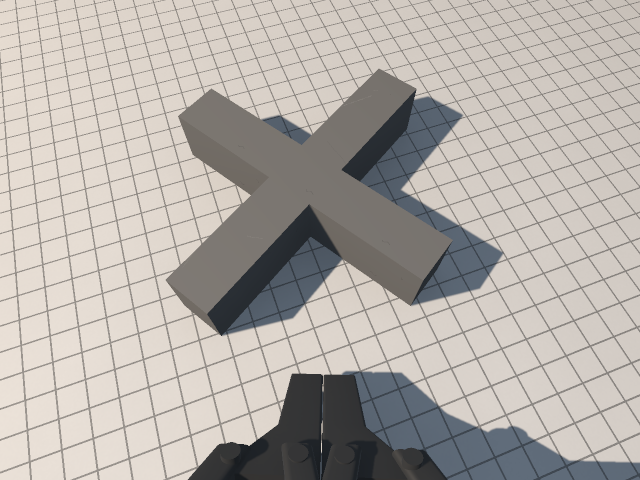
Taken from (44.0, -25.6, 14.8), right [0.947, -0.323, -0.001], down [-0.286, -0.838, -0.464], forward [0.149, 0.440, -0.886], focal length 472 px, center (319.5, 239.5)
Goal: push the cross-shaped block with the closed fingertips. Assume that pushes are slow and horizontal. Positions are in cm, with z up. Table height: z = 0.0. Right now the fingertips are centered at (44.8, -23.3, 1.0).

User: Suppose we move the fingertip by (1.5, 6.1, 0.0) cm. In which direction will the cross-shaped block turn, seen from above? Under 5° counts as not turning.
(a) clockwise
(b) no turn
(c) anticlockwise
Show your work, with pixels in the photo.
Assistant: The push goes from (322, 390) to (306, 201).
In the photo, it goes mostly up.
The center of mass is at (306, 192).
The push's line passes through the center of mass.
Pushing up, through the center of mass, slides it with almost no turn.
Answer: b

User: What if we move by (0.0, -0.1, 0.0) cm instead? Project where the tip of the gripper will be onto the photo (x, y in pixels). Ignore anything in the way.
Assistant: (324, 395)
